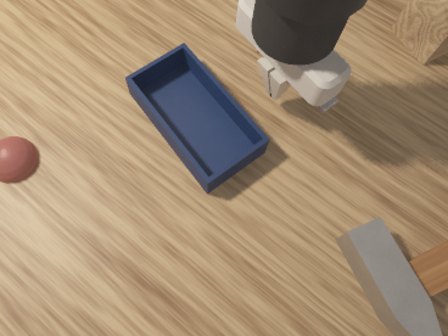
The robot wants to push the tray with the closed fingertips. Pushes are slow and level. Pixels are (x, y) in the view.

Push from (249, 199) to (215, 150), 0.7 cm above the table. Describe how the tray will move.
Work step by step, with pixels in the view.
In the view, it goes mostly up.
The center of mass is at (195, 117).
The push's line passes through the center of mass.
Pushing up, through the center of mass, slides it with almost no turn.
Answer: It slides along with almost no turn.
